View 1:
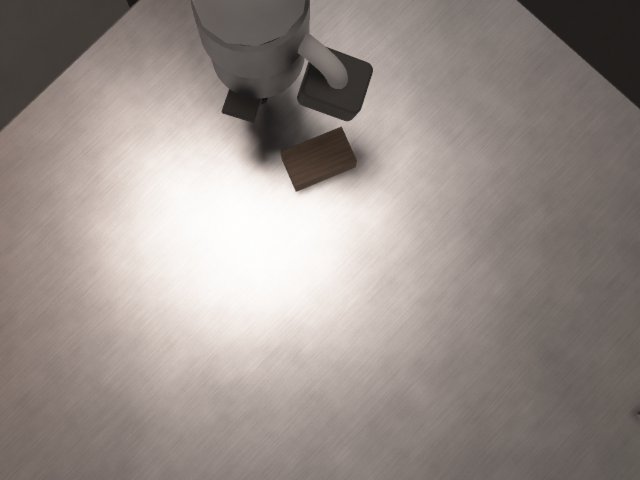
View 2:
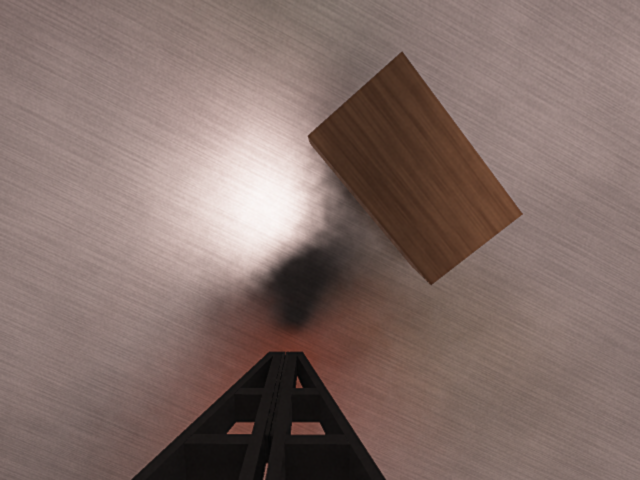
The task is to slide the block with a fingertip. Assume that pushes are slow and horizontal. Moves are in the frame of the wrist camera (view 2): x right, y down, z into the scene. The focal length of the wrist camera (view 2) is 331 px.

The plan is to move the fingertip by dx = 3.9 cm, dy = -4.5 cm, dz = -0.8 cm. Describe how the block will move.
It slides, and turns counterclockwise by about 30° (seen from above).
